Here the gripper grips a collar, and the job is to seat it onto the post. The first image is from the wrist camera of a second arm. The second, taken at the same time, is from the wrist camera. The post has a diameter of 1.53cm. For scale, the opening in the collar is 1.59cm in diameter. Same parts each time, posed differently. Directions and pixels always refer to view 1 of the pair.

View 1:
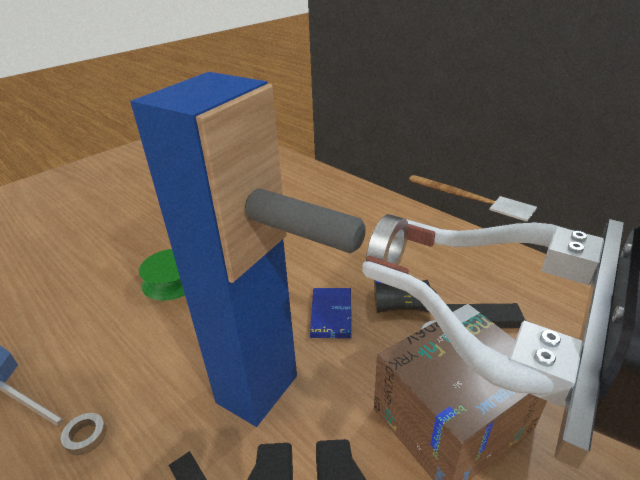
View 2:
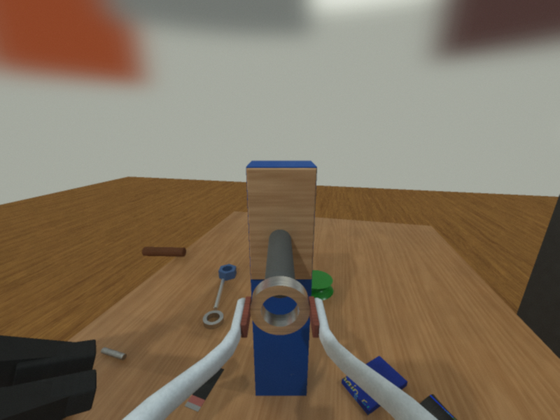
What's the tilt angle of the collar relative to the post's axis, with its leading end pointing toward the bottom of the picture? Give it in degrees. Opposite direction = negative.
0
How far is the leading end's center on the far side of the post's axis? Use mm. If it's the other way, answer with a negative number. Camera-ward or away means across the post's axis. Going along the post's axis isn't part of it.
0.0

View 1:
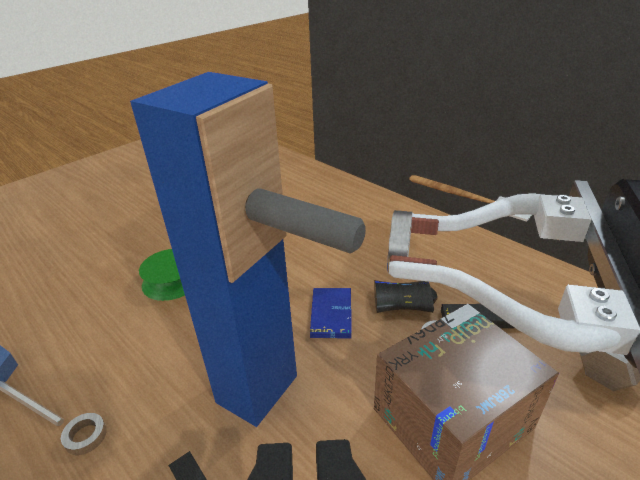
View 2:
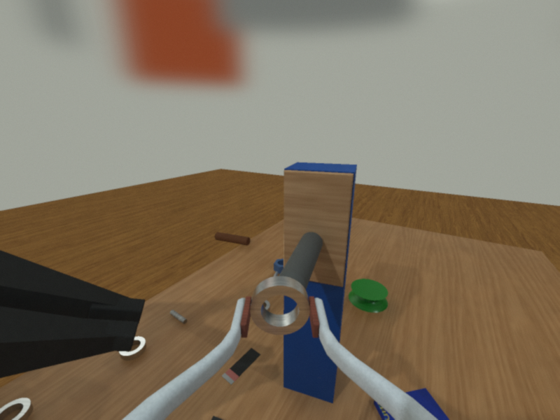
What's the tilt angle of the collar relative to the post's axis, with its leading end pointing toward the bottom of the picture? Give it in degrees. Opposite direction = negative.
12
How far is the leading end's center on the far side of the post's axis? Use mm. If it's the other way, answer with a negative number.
-2.3

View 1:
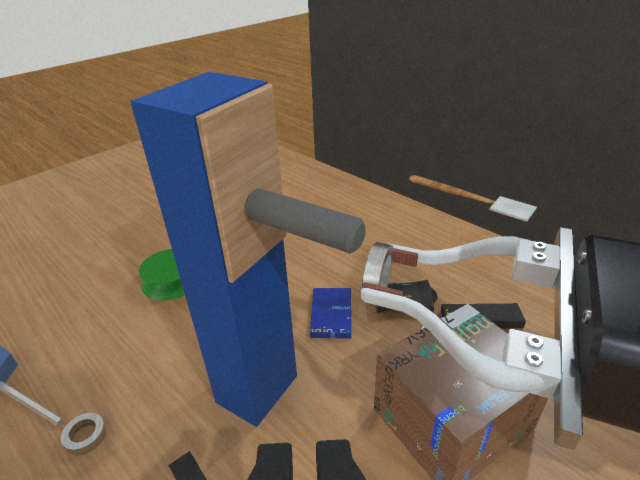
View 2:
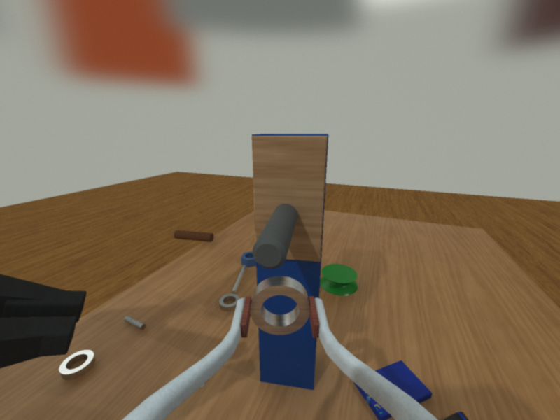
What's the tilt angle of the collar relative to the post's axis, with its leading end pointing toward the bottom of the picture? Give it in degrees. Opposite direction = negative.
6
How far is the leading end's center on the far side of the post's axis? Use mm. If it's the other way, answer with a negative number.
17.1

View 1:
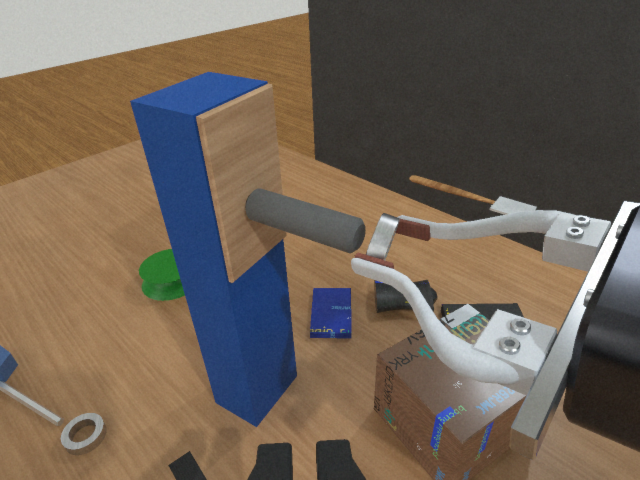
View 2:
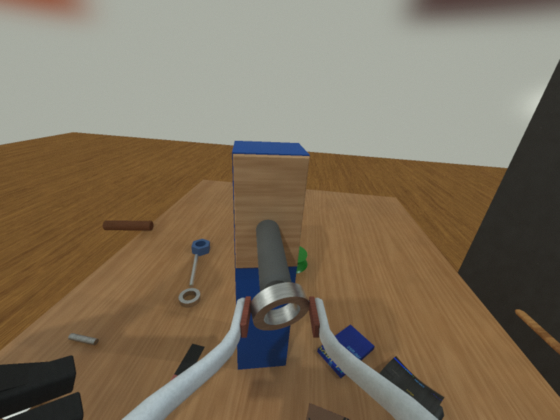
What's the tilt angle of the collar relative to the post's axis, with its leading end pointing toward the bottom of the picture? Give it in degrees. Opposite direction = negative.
-3
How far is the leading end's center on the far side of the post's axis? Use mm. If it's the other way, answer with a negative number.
-0.1

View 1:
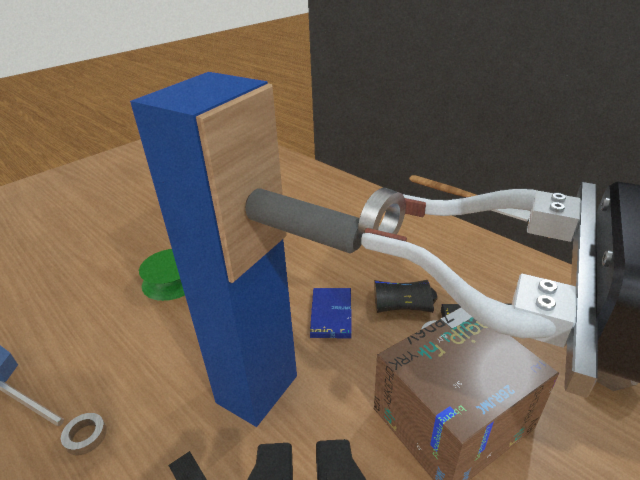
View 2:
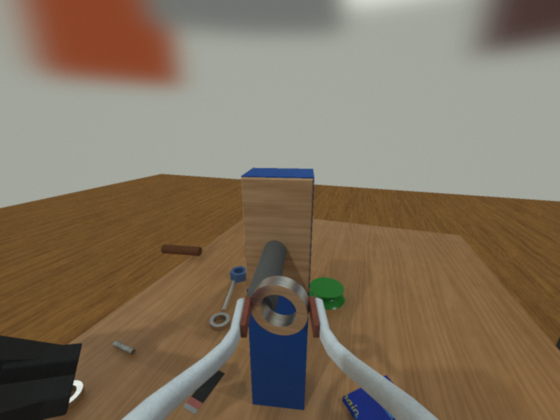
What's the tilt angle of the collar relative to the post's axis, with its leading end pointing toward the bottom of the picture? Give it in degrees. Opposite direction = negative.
-5
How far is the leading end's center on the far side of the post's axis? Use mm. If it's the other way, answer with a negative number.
5.0

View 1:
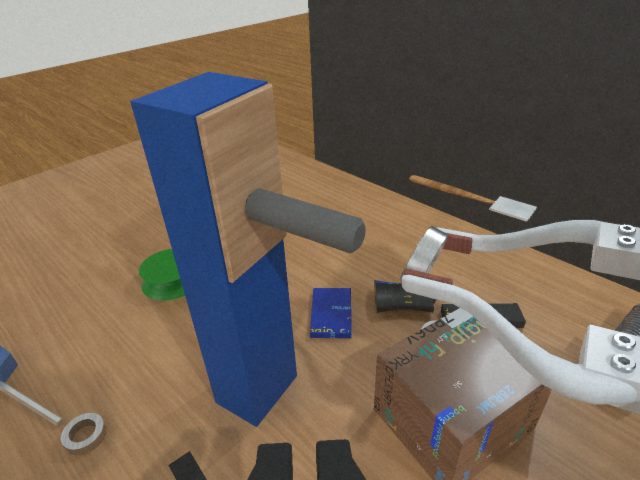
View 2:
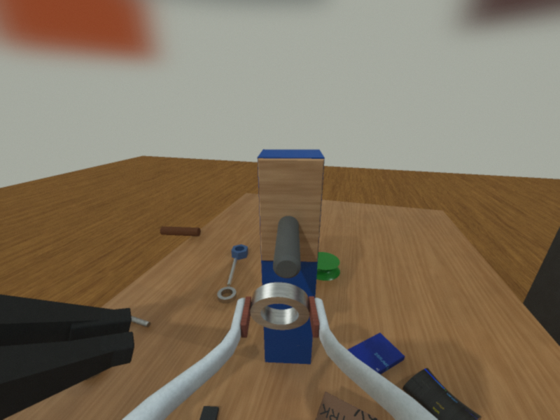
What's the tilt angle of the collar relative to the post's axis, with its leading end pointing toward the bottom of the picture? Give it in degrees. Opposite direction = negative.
-11
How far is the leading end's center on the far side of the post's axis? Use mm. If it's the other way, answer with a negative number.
-3.0
